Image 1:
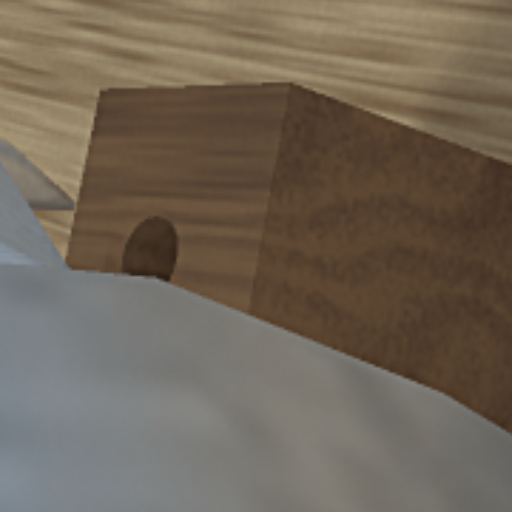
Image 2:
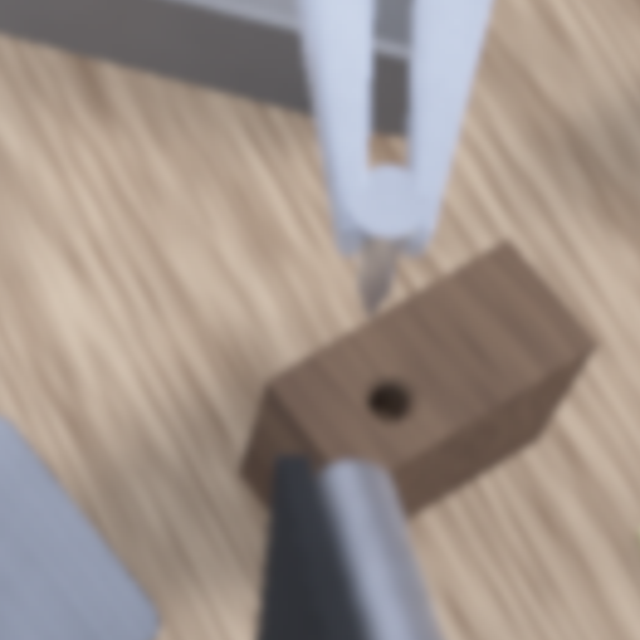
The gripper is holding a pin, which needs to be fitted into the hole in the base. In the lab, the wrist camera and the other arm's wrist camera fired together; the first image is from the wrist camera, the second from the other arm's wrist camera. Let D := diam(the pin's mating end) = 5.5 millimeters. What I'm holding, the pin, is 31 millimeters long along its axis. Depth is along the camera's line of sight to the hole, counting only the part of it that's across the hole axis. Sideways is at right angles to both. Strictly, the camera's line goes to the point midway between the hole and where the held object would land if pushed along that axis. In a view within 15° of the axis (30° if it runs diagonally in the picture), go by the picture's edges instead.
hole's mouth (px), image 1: [140, 255]
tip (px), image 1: [71, 205]
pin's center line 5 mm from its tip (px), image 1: [24, 186]
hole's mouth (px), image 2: [390, 400]
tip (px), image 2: [368, 315]
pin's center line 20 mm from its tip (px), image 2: [381, 244]
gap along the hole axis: 15 mm
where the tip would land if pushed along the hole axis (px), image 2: [351, 359]
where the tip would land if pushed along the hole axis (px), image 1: [219, 251]
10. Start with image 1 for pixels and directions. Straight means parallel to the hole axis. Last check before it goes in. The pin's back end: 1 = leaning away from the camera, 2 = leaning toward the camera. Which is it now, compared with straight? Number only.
2
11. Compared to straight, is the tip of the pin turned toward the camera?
No
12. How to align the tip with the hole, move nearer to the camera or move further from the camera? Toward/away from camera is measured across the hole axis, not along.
further
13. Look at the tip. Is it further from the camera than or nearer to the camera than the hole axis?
nearer
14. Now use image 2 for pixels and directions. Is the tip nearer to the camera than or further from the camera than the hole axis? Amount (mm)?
4 mm further
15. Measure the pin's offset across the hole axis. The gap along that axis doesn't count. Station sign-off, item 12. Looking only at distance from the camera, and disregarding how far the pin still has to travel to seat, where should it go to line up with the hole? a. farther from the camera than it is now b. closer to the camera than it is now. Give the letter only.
b
